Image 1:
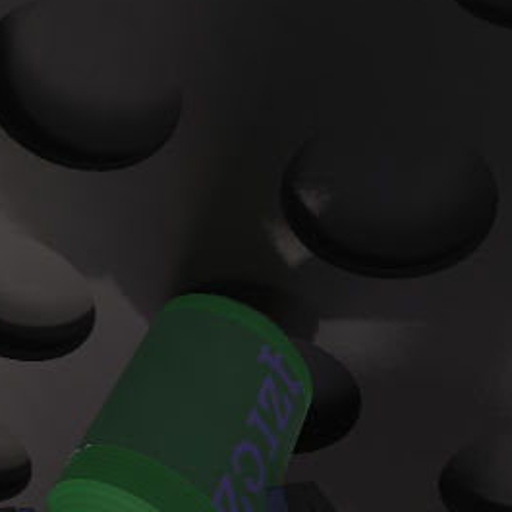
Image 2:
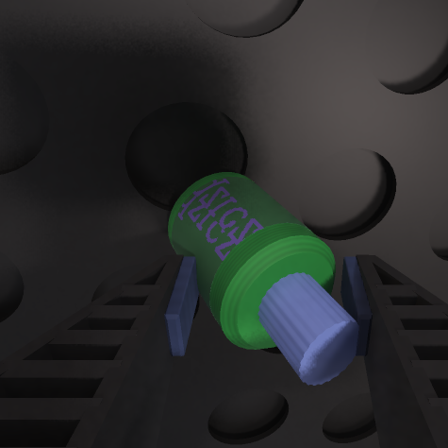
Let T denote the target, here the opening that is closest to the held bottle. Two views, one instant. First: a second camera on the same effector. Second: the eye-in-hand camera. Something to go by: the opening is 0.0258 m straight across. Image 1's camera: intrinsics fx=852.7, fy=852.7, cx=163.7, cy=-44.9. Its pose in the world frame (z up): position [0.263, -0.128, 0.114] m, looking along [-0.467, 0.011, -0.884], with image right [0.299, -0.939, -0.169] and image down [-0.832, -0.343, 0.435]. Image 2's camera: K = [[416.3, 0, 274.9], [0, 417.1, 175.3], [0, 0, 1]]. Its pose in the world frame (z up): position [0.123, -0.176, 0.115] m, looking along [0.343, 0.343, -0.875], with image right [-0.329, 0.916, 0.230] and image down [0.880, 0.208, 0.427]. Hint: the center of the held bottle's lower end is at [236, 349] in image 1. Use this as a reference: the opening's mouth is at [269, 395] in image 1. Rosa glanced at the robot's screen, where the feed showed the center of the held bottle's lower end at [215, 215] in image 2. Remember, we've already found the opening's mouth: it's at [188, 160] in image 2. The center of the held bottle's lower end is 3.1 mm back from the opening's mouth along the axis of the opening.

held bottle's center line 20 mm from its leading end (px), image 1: [171, 481]
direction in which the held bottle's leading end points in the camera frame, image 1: [0.44, -0.40, 0.80]
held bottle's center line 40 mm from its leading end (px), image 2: [318, 337]
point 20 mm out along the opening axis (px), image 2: [194, 206]
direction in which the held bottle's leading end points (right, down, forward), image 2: [-0.50, -0.38, 0.78]
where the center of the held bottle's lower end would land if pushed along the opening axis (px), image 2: [213, 208]
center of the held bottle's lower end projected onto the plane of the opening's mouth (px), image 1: [238, 330]
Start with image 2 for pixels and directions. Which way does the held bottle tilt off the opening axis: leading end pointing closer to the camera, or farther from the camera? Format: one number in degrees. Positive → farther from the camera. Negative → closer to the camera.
-1
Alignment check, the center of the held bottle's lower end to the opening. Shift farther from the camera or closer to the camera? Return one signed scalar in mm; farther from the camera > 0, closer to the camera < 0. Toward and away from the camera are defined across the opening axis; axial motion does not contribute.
-12.7
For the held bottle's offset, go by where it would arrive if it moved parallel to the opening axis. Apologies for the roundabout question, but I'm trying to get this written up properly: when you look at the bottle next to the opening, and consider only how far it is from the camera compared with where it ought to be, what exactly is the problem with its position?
It's too far from the camera
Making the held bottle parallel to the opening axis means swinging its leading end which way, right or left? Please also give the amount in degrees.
right, 17°
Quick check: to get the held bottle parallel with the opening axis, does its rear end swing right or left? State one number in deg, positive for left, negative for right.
17
